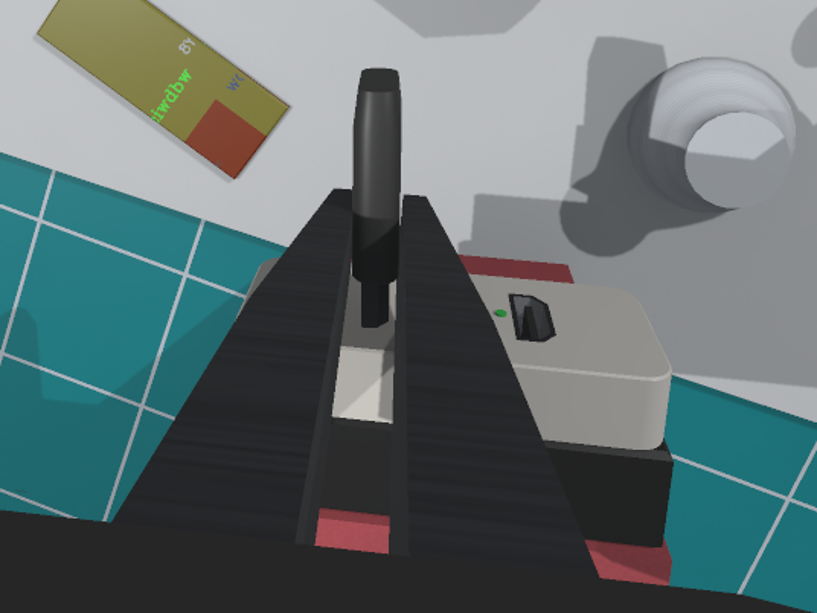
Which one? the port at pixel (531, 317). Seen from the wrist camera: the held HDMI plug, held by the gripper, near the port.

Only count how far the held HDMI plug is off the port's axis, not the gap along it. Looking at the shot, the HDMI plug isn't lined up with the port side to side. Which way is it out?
Left

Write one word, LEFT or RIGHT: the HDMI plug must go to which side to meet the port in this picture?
RIGHT

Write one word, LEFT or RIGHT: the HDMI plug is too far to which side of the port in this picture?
LEFT

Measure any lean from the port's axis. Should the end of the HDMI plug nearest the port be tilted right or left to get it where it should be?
left

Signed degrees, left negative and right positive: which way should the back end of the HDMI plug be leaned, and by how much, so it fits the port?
+2°

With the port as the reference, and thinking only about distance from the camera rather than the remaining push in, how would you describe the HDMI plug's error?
Closer to the camera than the target

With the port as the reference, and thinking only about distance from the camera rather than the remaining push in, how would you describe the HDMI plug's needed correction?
Further from the camera
